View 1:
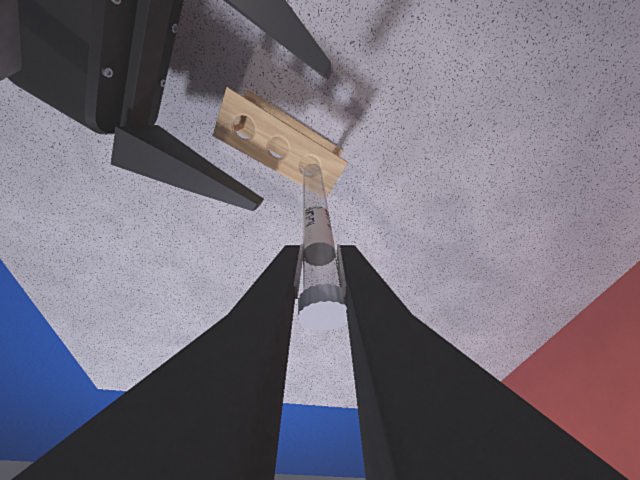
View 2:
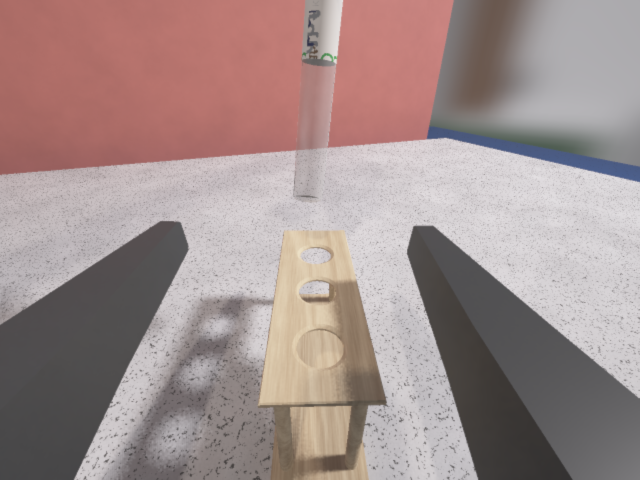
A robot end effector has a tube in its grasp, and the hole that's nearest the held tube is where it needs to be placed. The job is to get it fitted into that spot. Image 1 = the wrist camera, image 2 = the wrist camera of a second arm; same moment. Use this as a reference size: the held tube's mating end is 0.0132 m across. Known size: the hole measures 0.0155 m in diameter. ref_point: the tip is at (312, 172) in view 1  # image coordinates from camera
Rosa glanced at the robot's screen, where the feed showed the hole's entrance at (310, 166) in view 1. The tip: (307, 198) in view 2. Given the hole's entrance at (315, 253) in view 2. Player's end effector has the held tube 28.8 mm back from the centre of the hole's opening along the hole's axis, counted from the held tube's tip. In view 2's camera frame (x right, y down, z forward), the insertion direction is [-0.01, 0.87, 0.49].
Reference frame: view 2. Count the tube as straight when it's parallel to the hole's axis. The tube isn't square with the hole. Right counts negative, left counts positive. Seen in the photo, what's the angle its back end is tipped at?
-5°
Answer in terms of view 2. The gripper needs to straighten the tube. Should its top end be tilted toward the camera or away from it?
toward
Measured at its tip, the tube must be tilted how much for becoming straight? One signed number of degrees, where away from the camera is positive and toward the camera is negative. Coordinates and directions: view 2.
+7°
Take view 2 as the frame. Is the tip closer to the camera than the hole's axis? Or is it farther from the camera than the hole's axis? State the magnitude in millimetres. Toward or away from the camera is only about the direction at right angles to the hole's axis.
Farther, 1.0 mm
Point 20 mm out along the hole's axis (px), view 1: (308, 173)
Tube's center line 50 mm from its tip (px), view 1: (315, 213)
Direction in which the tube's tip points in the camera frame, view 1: [-0.06, -0.64, 0.76]
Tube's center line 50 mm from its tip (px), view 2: (318, 72)
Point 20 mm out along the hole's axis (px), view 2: (316, 217)
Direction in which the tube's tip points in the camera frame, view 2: [-0.09, 0.92, 0.37]
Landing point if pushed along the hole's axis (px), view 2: (307, 252)
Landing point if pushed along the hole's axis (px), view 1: (313, 162)
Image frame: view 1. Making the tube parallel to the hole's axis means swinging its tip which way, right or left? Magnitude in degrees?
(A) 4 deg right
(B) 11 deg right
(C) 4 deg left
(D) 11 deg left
A
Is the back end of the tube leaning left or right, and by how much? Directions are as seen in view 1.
Right, 4°
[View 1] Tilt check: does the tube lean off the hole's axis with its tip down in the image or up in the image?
Up
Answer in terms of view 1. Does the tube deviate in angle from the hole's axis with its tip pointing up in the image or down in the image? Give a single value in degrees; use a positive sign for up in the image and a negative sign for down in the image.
8
